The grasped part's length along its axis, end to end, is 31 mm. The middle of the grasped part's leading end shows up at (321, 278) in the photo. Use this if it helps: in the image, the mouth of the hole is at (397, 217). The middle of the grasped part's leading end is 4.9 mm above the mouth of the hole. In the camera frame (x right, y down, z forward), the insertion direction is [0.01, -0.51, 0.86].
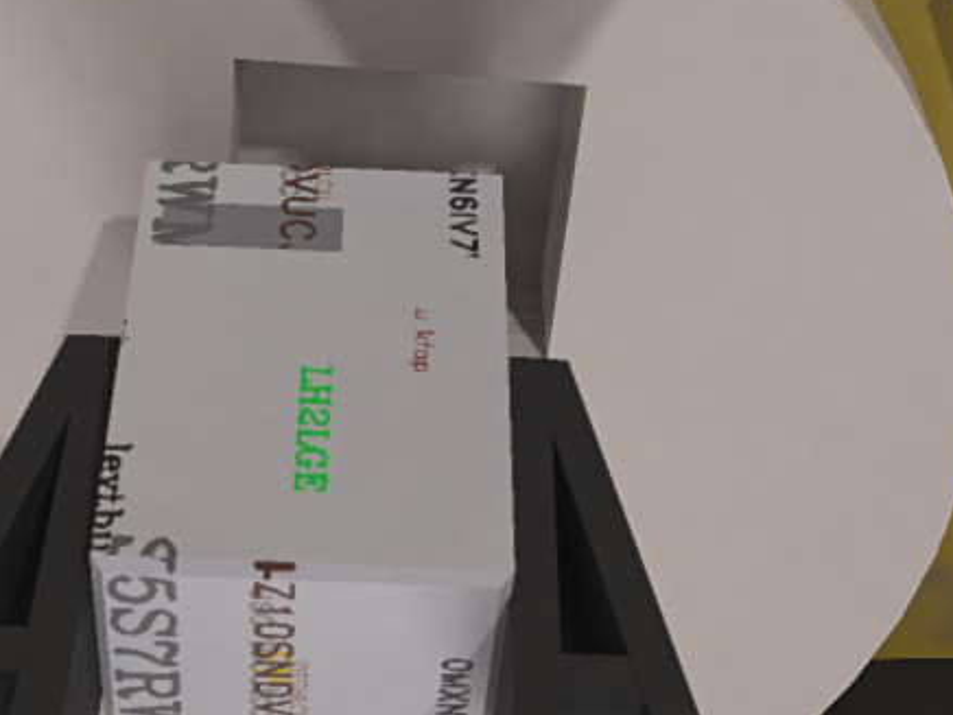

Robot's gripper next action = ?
Tilt the grasped part's rear end 12 degrees towards the camera, pivoting on its leading end. Shift the grasped part 5 mm right and 2 mm towards the camera. Then push it straight in.

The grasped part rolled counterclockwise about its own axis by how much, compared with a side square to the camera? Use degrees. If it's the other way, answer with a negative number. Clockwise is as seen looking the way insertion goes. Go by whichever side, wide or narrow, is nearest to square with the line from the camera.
1

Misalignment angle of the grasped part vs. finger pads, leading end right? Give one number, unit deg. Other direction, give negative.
-1
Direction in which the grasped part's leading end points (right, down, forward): [0.01, -0.68, 0.74]
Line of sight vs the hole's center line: 35 degrees
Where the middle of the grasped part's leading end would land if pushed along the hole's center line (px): (325, 236)
